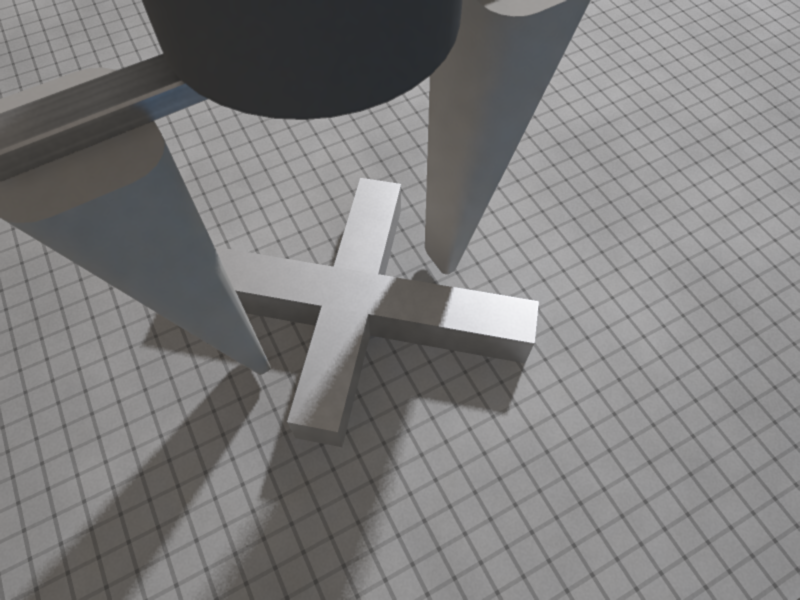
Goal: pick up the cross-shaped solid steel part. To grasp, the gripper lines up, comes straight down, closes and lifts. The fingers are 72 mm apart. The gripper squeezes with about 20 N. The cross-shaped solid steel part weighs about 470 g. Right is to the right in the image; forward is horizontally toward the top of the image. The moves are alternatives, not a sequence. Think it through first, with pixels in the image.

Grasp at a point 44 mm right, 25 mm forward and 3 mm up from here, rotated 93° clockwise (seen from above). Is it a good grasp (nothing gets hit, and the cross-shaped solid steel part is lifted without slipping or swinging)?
Open fingertips: (422, 182) and (523, 318)
Their height above the table: 9 mm
Way in: a finger hits the cross-shaped solid steel part at (514, 316).
Answer: No

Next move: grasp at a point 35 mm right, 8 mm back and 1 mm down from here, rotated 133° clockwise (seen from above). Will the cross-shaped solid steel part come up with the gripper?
Open fingertips: (431, 420) and (463, 245)
Their height above the table: 5 mm
Way in: clear.
The fingers overlap it by 12 mm from their tips.
Width at the pads: 15 mm
Once gripped, the pads press on it head-on.
Weight: about 470 g
Center of mass: (352, 301), 36 mm horizontally from the middle of where it's gripped
The pads can hold that.
Answer: Yes.

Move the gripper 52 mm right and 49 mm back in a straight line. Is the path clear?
Path of the gripper's tip: (352, 306) to (504, 438)
Height above the table: 6 mm to 6 mm
After 16 mm, a finger hits the cross-shaped solid steel part at (297, 390).
Answer: No
